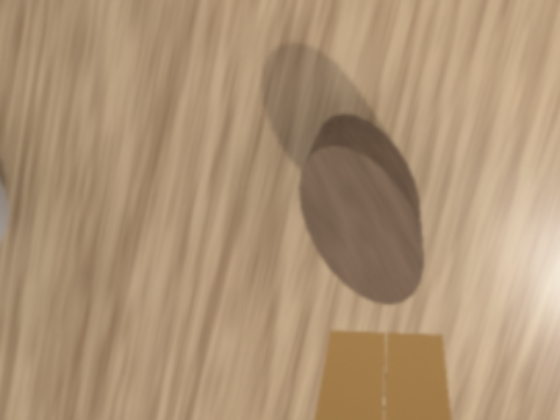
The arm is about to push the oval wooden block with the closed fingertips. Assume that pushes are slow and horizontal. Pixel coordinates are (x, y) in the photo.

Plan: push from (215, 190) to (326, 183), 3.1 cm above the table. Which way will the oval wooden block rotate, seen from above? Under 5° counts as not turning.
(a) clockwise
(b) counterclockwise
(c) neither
a
